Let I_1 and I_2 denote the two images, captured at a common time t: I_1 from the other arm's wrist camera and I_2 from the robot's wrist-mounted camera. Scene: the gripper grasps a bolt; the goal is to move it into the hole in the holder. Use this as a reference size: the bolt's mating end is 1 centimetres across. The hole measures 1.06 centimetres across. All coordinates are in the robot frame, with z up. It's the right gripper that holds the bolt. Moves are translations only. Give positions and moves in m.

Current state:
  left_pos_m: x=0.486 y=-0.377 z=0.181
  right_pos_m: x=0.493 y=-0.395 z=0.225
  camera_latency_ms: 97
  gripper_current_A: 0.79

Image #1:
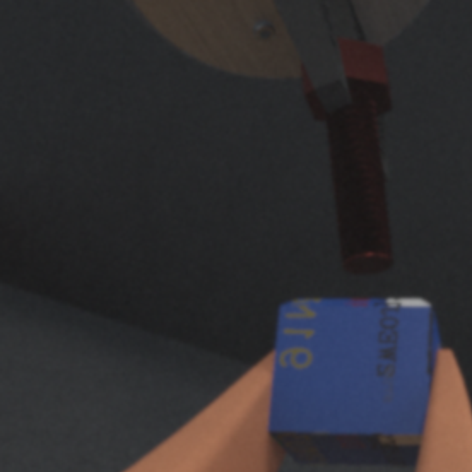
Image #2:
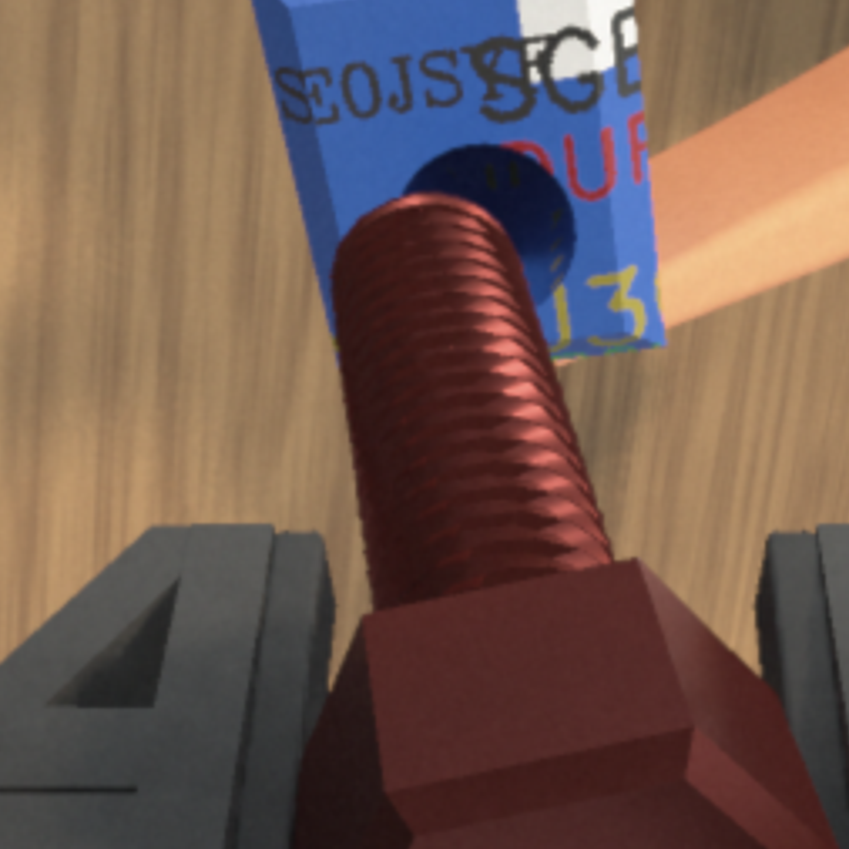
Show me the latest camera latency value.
97 ms

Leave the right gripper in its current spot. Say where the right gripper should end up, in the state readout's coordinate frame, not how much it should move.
x=0.493 y=-0.395 z=0.225
